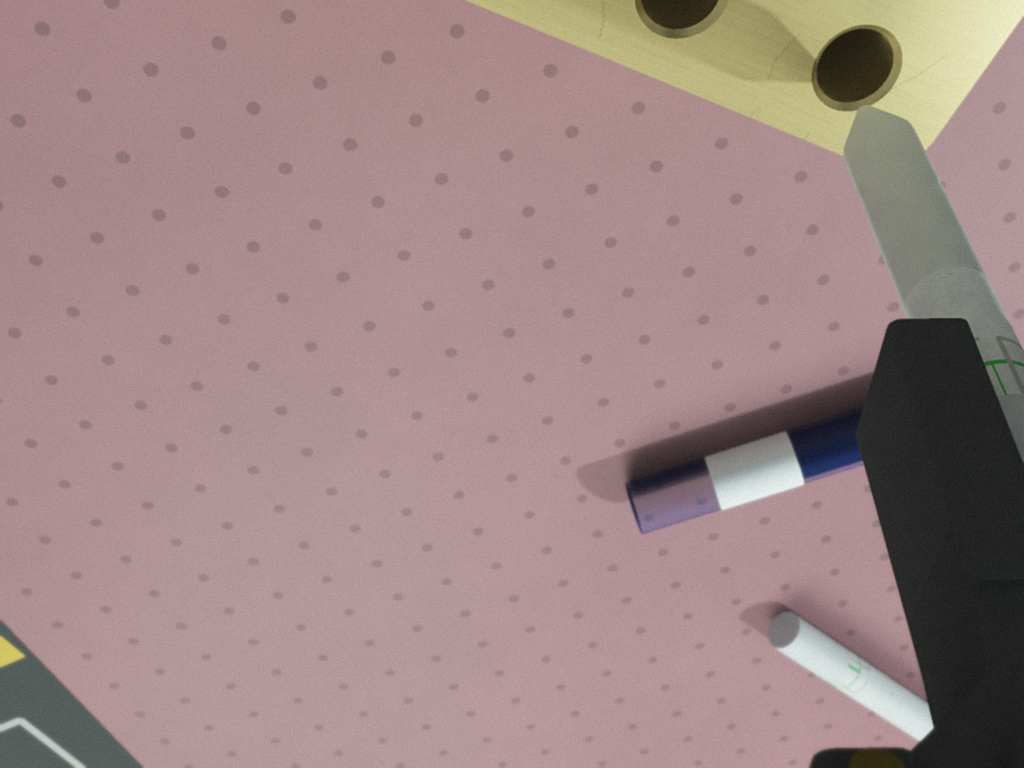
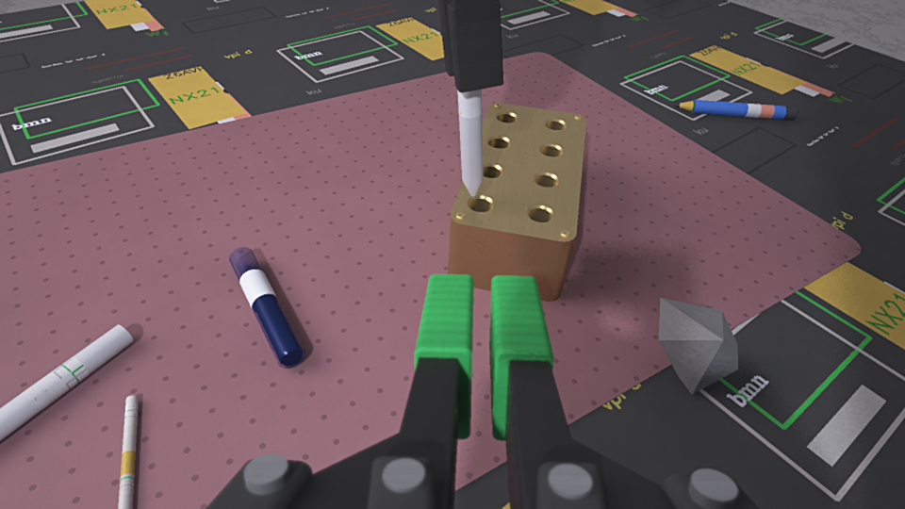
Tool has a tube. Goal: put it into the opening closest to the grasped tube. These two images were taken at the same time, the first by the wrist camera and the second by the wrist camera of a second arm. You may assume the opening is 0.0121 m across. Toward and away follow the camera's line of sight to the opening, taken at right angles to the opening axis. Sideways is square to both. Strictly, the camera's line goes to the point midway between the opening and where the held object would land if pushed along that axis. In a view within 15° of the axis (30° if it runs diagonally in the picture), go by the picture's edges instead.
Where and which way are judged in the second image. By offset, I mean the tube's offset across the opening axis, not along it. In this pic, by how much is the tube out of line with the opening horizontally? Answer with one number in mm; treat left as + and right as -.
+4.1 mm

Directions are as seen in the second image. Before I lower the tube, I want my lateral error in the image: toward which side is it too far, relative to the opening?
The left.

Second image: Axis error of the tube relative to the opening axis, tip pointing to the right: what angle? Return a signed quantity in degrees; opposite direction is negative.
6

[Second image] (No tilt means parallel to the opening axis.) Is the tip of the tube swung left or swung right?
It's swung right.

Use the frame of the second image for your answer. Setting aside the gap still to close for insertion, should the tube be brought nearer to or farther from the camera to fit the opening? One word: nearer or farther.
farther

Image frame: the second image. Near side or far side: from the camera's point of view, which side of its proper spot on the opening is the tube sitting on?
Near side

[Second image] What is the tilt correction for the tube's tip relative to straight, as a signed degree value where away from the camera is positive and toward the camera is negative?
+3°

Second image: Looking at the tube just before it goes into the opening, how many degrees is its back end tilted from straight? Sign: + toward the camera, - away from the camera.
-3°
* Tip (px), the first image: (865, 112)
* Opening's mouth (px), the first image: (857, 69)
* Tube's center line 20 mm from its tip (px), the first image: (897, 186)
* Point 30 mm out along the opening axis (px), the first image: (927, 161)
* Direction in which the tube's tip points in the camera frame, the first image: [-0.02, -0.68, 0.73]
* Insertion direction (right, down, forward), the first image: [-0.10, -0.62, 0.78]
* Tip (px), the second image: (473, 194)
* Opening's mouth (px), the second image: (480, 203)
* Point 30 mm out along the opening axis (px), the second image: (485, 154)
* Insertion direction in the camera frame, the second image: [-0.04, 0.73, 0.68]
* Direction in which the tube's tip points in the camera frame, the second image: [0.05, 0.77, 0.63]
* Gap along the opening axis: 6.2 mm
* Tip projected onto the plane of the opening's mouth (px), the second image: (472, 204)
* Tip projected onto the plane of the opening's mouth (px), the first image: (852, 95)

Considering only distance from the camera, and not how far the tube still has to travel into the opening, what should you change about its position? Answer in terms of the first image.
Move it closer to the camera

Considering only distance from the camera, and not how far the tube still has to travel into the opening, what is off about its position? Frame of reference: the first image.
It is too far from the camera
